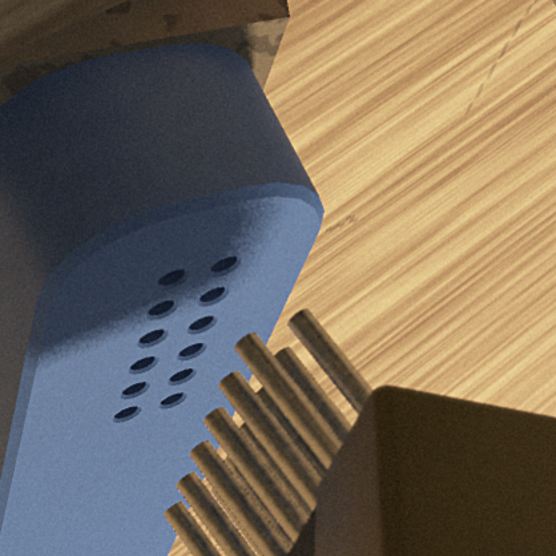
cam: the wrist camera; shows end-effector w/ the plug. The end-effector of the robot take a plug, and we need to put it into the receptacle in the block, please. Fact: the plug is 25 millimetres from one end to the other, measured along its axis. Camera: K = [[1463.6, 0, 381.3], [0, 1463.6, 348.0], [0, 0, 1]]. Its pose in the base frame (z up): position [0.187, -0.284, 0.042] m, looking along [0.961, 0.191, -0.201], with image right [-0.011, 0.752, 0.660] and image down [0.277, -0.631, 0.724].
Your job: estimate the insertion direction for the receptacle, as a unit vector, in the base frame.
[0.11, 0.26, -0.96]

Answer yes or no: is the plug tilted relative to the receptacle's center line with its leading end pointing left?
Yes

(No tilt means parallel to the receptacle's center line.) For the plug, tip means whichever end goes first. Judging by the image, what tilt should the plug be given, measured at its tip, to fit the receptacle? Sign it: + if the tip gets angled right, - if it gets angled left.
11°

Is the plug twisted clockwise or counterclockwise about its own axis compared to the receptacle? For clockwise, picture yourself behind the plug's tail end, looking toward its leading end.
Clockwise

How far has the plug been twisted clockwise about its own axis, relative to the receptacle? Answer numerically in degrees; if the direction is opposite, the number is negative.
4

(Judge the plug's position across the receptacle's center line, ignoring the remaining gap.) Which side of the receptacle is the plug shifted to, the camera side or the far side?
The camera side, 11.2 mm.

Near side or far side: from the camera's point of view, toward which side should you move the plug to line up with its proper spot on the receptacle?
Far side

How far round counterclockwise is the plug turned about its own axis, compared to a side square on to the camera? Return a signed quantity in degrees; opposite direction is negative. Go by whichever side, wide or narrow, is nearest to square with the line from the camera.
-31

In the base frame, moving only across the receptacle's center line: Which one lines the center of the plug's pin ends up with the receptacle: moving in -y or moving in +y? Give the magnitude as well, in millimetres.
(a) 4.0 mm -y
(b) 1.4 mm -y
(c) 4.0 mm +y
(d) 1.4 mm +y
b

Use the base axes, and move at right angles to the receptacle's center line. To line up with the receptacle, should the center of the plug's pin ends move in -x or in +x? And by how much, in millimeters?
+x, 11.1 mm

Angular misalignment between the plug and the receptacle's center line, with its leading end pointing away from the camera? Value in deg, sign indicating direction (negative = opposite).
-1

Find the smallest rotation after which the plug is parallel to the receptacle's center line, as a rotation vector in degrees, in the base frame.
[11, -1, 1]

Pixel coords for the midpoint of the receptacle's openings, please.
(172, 345)

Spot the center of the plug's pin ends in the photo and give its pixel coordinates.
(231, 419)

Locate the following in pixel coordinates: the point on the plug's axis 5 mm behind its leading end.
(283, 488)

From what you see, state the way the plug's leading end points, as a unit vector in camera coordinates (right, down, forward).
[-0.60, -0.74, 0.30]

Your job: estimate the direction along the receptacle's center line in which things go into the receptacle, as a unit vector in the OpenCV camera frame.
[-0.44, -0.83, 0.35]

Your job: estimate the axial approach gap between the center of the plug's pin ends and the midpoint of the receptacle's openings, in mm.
10.6 mm

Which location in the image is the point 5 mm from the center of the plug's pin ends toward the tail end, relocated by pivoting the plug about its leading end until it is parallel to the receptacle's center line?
(268, 497)

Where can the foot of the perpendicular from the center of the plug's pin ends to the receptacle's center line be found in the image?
(238, 484)

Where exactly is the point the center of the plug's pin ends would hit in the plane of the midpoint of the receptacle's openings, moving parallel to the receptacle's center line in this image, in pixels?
(158, 266)

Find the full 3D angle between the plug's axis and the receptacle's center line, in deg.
11°
